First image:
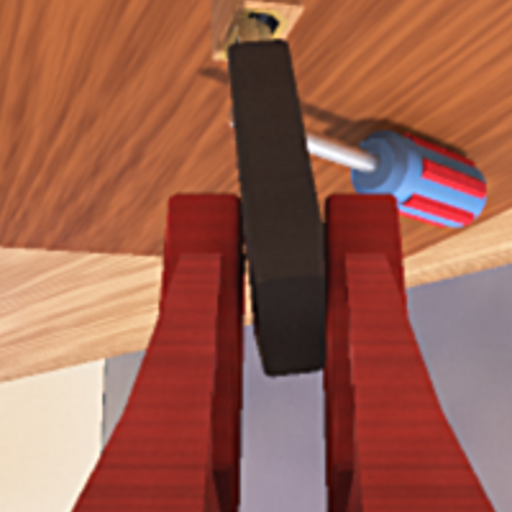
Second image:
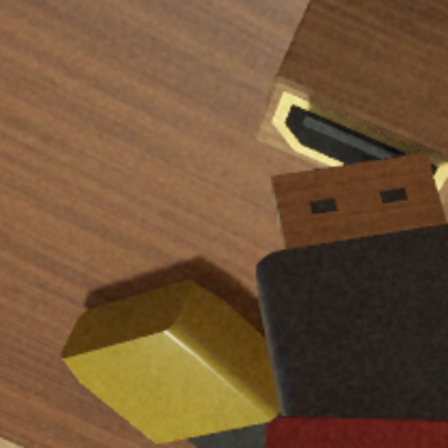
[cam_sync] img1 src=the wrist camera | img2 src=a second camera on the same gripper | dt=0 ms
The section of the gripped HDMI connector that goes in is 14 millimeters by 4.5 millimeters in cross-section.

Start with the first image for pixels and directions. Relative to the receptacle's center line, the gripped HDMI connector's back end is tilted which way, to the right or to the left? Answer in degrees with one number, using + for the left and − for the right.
-4
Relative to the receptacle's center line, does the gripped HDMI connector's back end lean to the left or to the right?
right
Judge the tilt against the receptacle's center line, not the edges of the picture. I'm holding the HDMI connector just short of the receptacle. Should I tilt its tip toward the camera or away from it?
Toward the camera.
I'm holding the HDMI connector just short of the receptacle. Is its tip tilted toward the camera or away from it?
Away from the camera.
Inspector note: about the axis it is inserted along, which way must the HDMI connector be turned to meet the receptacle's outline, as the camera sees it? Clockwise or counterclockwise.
clockwise
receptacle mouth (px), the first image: (255,36)
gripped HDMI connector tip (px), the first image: (255,56)
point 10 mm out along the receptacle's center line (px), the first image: (256,100)
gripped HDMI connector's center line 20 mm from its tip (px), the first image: (268,152)
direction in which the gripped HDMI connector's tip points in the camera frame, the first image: [-0.11, -0.63, 0.77]
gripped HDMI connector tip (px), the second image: (348,177)
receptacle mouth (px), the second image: (358,150)
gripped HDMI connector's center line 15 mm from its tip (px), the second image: (384,319)
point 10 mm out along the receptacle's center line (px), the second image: (327,233)
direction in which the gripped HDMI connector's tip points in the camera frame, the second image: [-0.21, -0.84, 0.50]
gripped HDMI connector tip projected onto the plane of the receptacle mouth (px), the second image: (358,151)
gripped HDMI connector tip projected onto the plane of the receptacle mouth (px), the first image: (255,36)
